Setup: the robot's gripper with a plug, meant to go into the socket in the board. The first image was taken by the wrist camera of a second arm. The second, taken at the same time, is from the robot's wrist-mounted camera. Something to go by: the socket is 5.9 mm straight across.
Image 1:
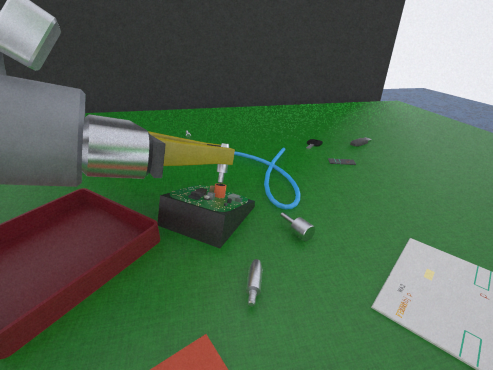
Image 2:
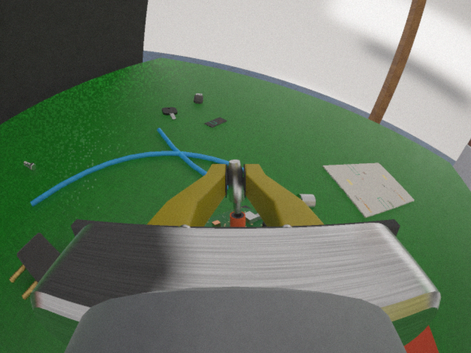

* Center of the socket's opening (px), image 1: [220, 184]
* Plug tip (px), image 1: [220, 182]
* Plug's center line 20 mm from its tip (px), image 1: [222, 162]
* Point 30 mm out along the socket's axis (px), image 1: [224, 155]
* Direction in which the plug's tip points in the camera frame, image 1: [-0.14, 0.98, 0.16]
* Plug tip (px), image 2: [237, 212]
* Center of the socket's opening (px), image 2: [237, 215]
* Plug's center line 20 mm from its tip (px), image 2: [236, 187]
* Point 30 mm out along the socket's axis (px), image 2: [237, 177]
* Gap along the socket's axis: 2 mm
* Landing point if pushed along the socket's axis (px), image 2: [237, 215]
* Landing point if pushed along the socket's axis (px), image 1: [220, 184]

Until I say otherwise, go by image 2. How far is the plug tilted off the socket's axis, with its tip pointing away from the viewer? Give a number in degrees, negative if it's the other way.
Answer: -0.7

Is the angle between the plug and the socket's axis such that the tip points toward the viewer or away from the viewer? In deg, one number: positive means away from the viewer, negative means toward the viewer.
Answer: -0.7

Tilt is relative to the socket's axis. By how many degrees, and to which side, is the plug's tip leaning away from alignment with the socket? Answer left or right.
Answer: 3.2 degrees, right

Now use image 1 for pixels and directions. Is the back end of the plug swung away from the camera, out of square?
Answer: Yes

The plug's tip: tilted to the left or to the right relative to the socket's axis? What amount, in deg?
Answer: Right, 0.7°
